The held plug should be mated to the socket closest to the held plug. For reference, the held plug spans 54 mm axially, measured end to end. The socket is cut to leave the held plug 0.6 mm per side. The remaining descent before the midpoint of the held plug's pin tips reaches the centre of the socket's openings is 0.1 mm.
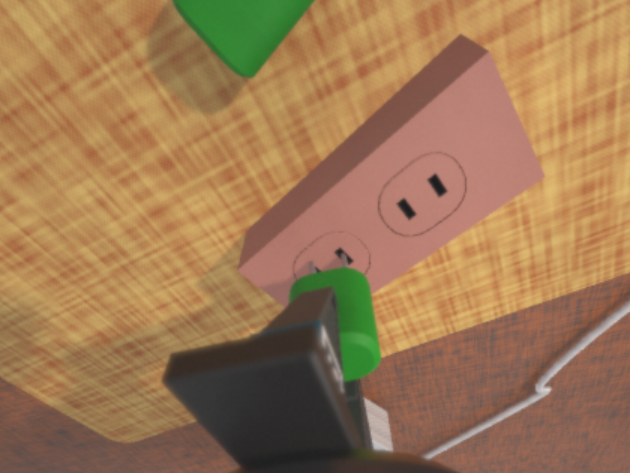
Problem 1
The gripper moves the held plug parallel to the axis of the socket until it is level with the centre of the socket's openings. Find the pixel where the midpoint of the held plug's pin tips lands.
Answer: (328,263)
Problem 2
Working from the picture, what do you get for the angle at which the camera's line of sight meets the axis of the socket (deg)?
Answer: 33.6 degrees
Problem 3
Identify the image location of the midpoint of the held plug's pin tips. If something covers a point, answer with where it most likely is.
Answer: (328,263)
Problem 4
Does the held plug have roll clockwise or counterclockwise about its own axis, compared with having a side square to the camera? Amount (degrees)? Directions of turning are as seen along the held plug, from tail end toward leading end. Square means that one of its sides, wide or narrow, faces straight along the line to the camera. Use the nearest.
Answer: counterclockwise, 13.0 degrees
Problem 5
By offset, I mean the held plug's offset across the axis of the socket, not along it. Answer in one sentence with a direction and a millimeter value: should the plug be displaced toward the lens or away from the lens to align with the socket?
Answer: It should be displaced 1 mm away from the lens.
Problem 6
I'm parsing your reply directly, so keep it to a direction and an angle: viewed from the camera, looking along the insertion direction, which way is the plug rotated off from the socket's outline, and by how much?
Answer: clockwise 26.7°
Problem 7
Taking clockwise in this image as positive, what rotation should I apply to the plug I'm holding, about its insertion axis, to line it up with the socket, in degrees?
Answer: -26.7°
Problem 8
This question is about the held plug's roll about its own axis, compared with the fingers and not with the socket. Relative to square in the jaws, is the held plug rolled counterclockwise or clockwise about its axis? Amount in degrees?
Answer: 0.0 degrees
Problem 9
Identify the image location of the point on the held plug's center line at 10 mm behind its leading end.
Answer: (329,278)
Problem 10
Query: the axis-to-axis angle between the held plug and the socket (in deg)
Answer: 0.0 degrees
